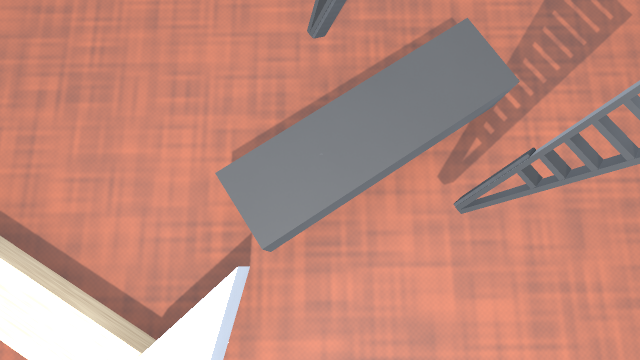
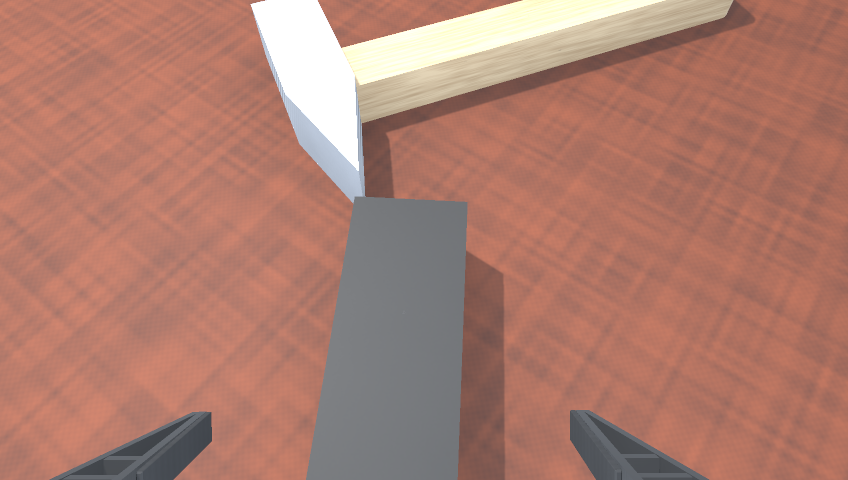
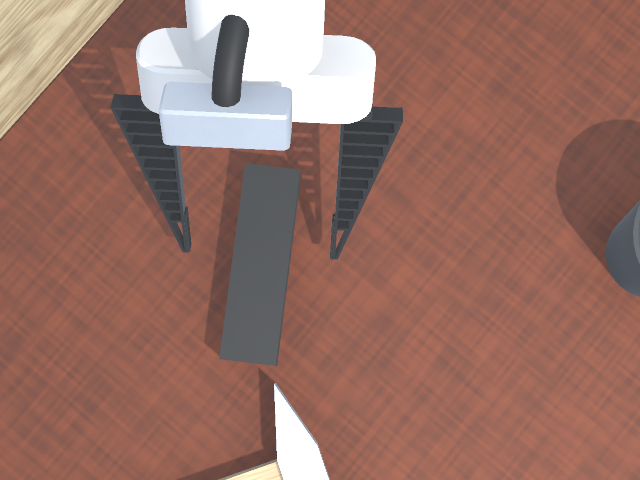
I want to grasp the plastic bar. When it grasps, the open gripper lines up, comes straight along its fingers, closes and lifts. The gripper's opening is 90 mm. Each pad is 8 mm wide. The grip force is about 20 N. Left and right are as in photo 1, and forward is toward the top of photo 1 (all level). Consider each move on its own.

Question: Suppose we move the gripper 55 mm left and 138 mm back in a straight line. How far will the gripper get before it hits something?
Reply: About 48 mm

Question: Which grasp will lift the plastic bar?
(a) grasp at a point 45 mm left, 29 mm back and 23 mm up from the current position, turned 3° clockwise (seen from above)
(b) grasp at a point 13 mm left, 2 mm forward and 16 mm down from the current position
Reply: (b)

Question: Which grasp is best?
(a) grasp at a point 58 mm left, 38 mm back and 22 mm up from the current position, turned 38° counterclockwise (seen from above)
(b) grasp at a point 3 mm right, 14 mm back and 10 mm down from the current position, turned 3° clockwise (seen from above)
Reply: (b)
